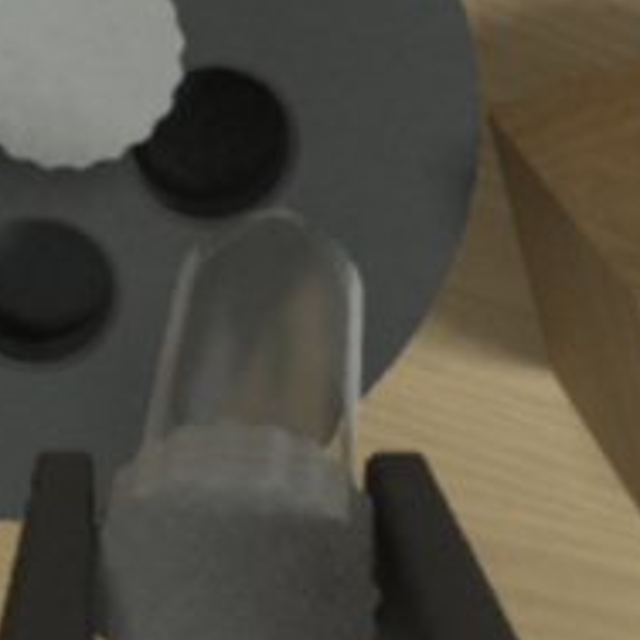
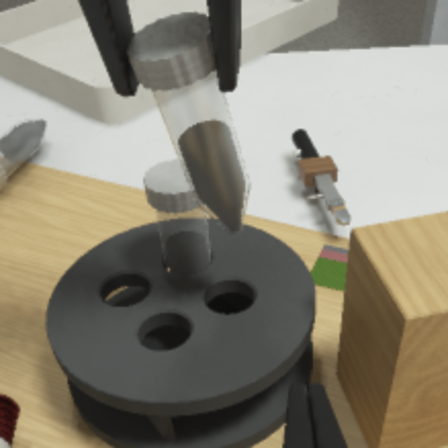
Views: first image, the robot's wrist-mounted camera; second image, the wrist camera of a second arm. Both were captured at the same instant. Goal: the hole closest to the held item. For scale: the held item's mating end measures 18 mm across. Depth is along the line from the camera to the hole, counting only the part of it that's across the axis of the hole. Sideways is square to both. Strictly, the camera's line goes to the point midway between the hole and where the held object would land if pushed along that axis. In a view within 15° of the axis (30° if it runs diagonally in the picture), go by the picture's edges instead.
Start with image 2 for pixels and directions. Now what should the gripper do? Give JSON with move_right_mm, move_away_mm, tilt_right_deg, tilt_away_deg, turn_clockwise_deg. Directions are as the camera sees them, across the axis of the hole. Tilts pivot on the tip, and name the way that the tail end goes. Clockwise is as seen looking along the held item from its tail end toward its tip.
{"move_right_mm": -3.9, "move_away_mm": 0.2, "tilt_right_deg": 11, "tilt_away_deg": 5, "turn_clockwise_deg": 0}
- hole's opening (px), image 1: (212, 146)
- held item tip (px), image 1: (278, 226)
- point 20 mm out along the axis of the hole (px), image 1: (232, 203)
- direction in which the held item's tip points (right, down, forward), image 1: [0.15, -0.48, 0.86]
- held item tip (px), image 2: (235, 229)
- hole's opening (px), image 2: (229, 294)
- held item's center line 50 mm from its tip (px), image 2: (187, 88)
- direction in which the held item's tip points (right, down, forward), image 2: [0.23, 0.59, 0.78]
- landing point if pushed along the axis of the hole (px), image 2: (240, 294)
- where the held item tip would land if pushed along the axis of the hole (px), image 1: (245, 143)
